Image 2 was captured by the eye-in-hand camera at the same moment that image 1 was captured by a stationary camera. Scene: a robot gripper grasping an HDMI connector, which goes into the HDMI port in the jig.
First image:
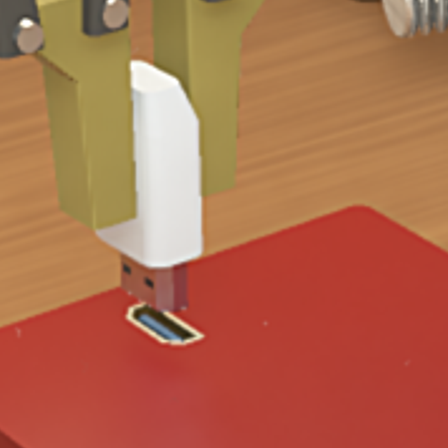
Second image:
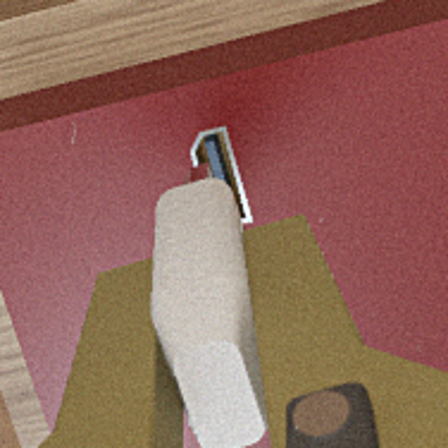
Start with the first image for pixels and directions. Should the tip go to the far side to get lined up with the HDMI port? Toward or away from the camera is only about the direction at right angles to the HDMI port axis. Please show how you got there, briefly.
The first image: tip at [150, 296], HDMI port at [160, 324]
The second image: tip at [207, 210], HDMI port at [219, 178]
Let g be the gap along the axis, d the offset away from the first image's camera, and s the offset to the right in the first image
s ≈ -1.2 mm
In the first image it looks 4.4 mm out along the axis: 0.88 g + 0.47 d = 4.4
In the second image it looks 4.3 mm out along the axis: 0.45 g - 0.86 d + 0.26 s = 4.3
Solving: g = 6.1 mm, d = -2.1 mm
Final answer: yes

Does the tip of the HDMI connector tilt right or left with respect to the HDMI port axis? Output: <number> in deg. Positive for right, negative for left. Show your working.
Tip at [150, 296]
30 mm back along its center line: [144, 121]
If it were straight, that would be at [138, 122]
The difference has a component of 6.0 px right
At about 6.53 px/mm, that's 6.0 / 6.53 = 0.9 mm
Its tail end leans asin(0.9 / 30) = 2° that way, so its tip points left
Final answer: -2

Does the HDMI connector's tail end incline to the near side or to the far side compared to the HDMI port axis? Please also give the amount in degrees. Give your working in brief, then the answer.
Tip at [150, 296]
30 mm back along its center line: [144, 121]
If it were straight, that would be at [138, 122]
The difference has a component of 1.5 px to the far side
At about 2.72 px/mm, that's 1.5 / 2.72 = 0.6 mm
Its tail end leans asin(0.6 / 30) = 1° that way, so its tip points to the near side
Final answer: far side, 1 deg
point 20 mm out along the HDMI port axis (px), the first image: [152, 210]
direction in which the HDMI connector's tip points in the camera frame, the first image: [0.06, 0.92, 0.39]
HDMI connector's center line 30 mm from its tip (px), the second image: [215, 348]
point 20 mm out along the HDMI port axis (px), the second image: [220, 253]
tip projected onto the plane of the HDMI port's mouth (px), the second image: [207, 189]
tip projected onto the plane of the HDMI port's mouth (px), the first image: [153, 331]

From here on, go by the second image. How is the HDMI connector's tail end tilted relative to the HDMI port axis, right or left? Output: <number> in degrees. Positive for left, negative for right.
-2

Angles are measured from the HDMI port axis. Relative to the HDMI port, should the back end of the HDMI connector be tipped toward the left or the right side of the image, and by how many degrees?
Toward the left side, 2 degrees
